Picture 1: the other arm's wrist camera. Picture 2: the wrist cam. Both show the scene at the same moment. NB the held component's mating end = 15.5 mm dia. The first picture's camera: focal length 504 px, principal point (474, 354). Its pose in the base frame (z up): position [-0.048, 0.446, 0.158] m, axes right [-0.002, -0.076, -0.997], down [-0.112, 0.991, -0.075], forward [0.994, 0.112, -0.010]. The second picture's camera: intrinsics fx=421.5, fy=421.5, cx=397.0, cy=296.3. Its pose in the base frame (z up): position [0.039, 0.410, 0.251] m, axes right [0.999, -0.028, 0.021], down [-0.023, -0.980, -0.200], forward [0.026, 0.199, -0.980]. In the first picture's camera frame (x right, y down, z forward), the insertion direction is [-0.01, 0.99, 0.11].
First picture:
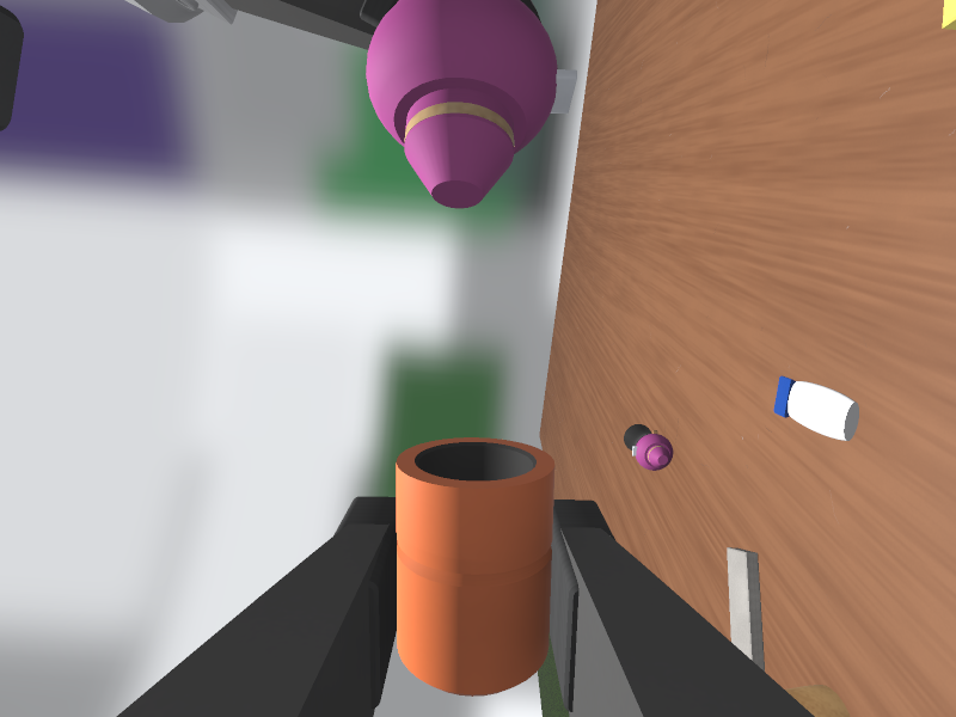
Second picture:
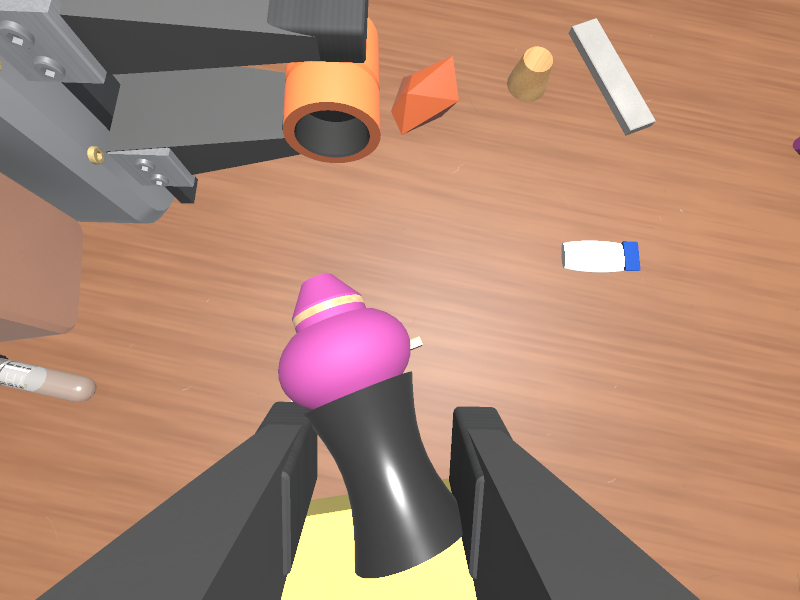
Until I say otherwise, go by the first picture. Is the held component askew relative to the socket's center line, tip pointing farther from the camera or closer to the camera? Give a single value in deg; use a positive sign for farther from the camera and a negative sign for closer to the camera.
-20

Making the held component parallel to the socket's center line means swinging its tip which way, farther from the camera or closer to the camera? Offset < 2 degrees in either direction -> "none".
farther

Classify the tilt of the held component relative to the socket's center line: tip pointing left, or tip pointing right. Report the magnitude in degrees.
left, 1 degree

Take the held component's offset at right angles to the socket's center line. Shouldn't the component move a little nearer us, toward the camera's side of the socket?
No

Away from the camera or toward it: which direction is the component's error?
Toward the camera.

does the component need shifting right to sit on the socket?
yes
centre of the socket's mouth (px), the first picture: (475, 459)
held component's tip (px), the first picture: (457, 195)
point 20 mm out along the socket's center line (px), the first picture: (477, 328)
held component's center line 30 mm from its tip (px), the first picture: (465, 20)
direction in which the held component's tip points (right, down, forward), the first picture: [-0.03, 0.97, -0.24]
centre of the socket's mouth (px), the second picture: (332, 135)
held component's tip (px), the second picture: (317, 281)
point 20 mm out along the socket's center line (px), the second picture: (331, 209)
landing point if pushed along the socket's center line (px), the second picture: (320, 127)
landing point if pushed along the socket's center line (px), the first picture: (454, 464)

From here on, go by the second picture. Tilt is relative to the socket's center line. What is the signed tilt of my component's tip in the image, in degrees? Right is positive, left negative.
-20°

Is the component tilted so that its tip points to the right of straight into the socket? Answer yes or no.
no
